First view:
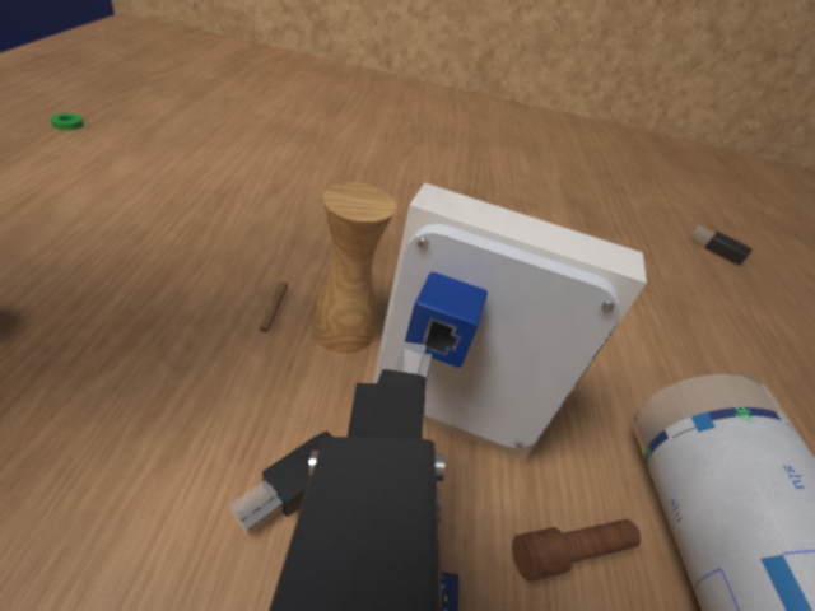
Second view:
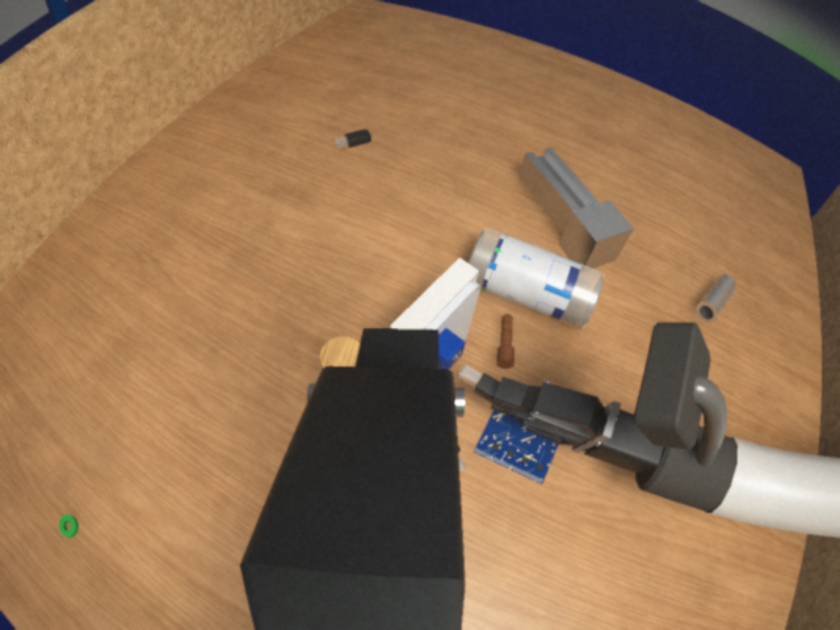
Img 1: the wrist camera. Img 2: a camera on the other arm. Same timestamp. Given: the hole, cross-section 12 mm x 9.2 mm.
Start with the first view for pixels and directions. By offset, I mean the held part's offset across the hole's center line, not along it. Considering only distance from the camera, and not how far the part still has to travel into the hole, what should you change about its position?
Move it closer to the camera
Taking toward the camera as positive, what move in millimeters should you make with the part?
2.5 mm
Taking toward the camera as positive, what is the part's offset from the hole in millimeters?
-2.5 mm
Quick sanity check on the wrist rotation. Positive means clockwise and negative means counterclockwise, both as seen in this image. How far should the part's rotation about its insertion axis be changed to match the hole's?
10.9°
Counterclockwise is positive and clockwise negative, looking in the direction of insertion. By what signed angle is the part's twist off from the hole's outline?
+10.9°
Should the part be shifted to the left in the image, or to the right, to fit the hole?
It should be shifted to the right.
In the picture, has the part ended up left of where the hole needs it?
Yes
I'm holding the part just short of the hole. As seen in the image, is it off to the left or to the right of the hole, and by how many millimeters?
To the left, 4.7 mm
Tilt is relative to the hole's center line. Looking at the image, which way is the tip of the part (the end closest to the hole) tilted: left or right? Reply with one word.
left
